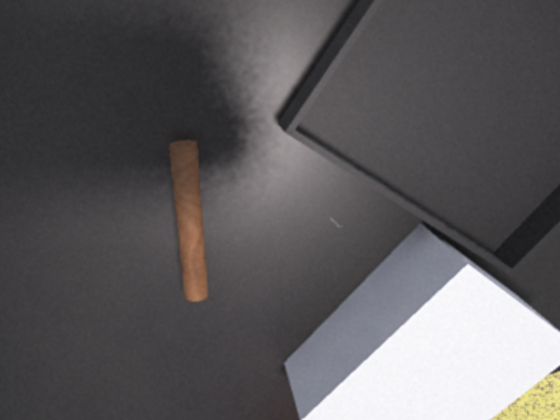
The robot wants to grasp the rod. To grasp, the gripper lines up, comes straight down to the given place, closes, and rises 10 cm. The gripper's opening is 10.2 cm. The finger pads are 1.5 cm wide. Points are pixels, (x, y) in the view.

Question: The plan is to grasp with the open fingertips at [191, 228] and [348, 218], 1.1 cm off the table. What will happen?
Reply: A finger hits the rod on the way in.
